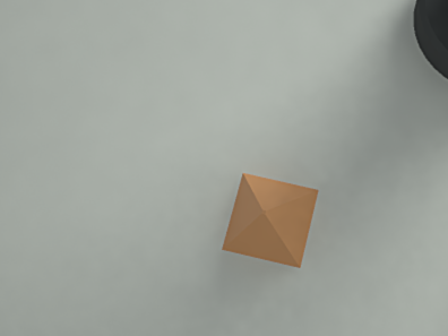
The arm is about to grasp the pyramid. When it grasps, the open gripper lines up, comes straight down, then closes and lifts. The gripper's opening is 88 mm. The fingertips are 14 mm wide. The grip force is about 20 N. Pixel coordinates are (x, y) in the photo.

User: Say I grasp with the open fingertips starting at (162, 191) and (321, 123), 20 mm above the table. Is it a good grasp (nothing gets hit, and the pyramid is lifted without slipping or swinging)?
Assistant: No.
